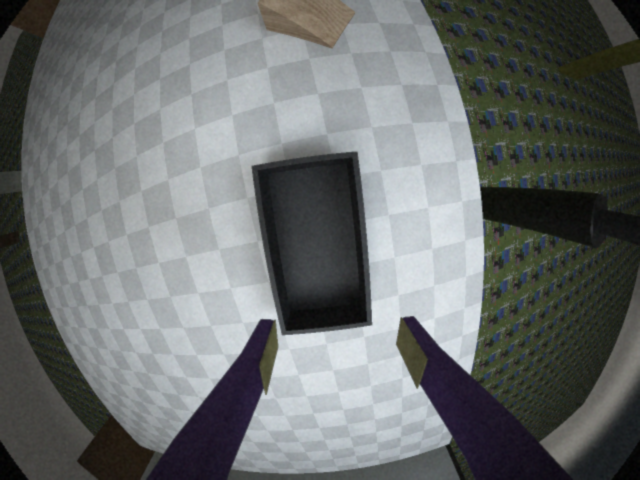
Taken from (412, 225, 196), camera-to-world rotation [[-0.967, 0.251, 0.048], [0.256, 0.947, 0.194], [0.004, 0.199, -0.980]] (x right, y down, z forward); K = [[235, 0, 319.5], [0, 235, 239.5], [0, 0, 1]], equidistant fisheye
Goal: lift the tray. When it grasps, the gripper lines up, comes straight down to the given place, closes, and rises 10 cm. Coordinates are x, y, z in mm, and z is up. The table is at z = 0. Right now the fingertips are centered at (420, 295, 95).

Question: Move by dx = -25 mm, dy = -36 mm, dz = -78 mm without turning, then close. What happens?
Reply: It's held firmly, and lifts cleanly.
